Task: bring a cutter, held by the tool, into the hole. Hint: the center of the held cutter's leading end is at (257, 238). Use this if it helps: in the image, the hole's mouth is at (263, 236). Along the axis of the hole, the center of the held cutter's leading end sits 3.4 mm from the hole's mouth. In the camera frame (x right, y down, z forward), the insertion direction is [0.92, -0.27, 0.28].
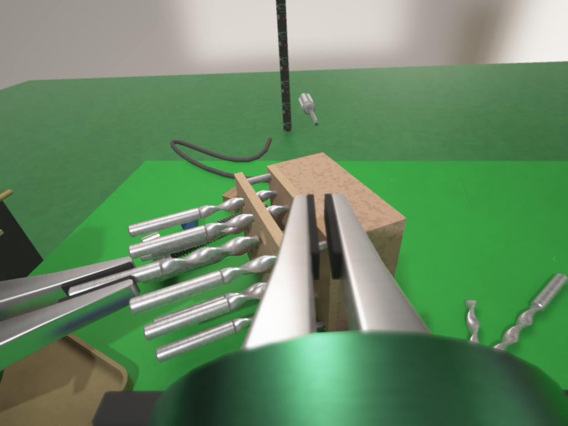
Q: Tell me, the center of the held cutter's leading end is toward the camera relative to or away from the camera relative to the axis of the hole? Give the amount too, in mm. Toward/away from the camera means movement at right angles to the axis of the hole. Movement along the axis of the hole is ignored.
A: Unclear from this view: somewhere between 6.0 mm toward and 6.0 mm away. A closer look or another angle would help.

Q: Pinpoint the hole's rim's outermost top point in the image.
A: (260, 228)

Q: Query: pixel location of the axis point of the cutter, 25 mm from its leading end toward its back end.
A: (213, 251)

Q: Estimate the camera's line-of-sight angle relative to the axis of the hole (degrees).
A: 79

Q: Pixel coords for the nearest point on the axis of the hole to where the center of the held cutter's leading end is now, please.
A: (257, 238)

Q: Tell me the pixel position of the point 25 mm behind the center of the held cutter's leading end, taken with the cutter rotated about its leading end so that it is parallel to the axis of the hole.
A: (213, 251)

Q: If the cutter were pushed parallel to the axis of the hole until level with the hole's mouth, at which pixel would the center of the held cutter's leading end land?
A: (262, 236)
